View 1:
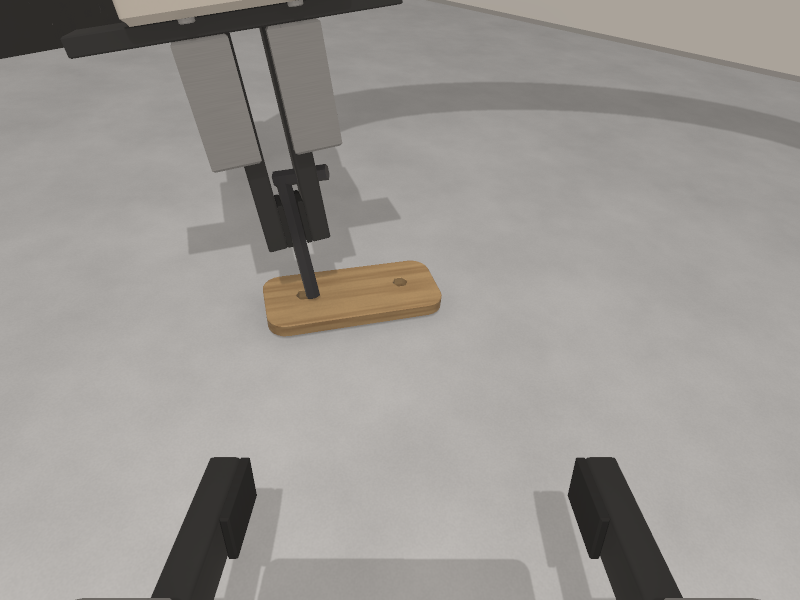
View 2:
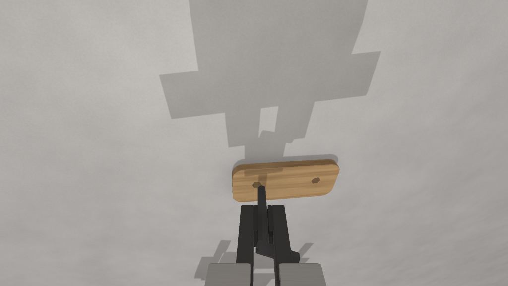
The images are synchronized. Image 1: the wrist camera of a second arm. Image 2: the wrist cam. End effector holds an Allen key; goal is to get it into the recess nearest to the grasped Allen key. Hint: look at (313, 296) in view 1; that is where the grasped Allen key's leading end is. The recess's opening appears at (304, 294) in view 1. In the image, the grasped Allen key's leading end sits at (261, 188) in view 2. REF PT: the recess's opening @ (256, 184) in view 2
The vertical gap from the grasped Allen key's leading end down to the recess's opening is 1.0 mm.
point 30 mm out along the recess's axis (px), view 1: (299, 239)
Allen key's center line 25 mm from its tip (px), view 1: (299, 244)
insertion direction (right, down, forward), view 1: [-0.06, 0.76, 0.65]
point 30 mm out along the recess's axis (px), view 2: (263, 222)
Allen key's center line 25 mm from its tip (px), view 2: (262, 210)
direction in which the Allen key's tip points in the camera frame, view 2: [0.00, -0.35, 0.94]
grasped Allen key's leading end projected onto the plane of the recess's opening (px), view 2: (261, 187)
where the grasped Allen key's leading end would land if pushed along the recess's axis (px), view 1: (313, 298)
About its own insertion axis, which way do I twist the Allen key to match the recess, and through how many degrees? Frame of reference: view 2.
Counterclockwise, through 21 degrees.
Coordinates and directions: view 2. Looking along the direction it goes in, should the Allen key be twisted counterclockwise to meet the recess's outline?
Yes.
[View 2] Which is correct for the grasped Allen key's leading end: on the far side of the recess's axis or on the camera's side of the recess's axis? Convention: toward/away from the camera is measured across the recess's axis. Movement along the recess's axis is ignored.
far side
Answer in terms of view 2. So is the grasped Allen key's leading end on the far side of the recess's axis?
yes
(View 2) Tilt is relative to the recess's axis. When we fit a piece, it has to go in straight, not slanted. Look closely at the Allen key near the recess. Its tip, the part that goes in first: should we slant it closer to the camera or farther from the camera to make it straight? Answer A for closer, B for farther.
A
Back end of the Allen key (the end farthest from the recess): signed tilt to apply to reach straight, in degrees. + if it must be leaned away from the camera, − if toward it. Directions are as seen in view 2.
18°
